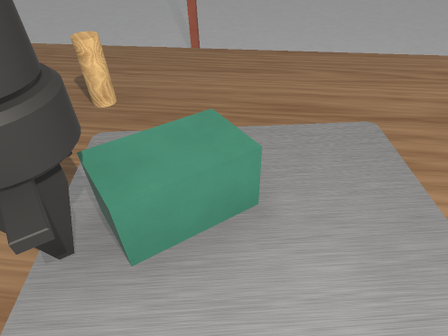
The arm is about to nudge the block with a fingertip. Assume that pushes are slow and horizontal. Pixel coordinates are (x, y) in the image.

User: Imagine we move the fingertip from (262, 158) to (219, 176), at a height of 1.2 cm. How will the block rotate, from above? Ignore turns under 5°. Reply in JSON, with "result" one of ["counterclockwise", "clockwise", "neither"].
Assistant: {"result": "neither"}
